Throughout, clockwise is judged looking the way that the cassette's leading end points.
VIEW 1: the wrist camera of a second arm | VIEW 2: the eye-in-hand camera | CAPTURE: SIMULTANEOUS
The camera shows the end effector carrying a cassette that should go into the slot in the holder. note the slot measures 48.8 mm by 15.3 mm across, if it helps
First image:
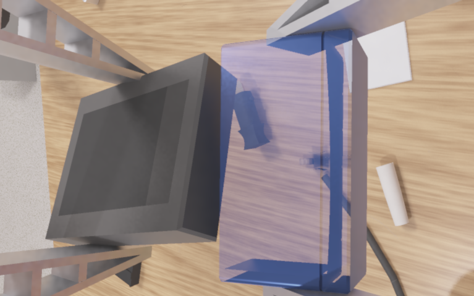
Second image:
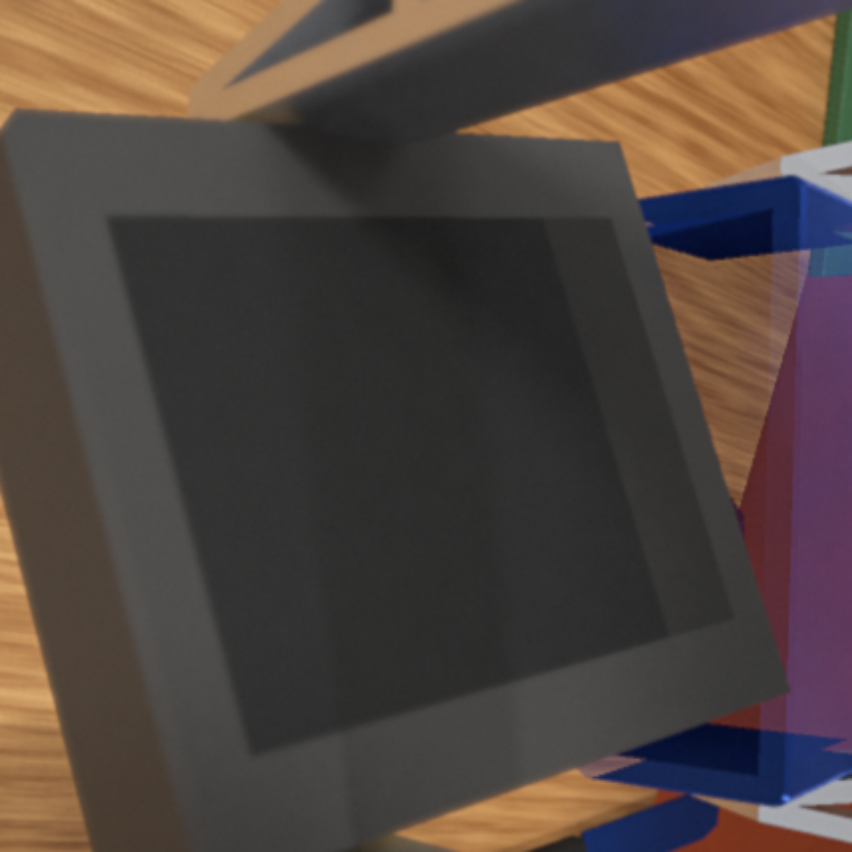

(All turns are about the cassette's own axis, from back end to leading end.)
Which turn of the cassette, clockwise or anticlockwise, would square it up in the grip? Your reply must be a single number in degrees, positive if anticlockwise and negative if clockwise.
-16
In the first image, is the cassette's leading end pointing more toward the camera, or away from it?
toward
